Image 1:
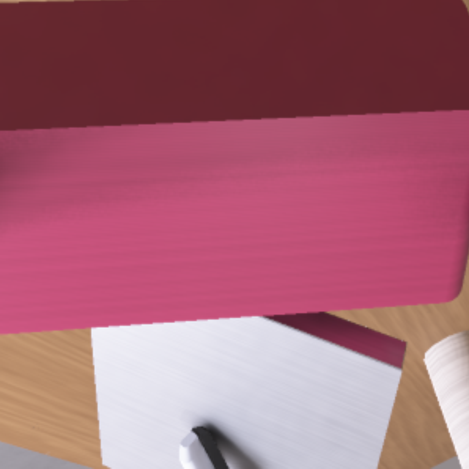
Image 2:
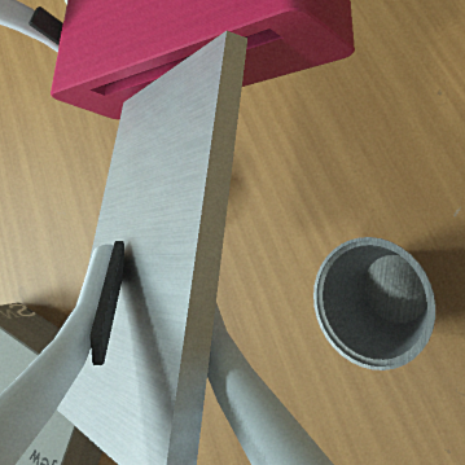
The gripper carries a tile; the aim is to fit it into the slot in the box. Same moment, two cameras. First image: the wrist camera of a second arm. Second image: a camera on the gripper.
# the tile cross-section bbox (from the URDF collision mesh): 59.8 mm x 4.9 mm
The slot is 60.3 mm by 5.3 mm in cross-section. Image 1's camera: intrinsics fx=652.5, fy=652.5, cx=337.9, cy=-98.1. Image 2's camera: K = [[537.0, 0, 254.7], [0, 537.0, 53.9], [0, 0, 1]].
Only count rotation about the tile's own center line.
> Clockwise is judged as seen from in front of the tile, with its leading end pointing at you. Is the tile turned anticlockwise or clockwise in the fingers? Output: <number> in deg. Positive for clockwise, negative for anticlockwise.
-27.9
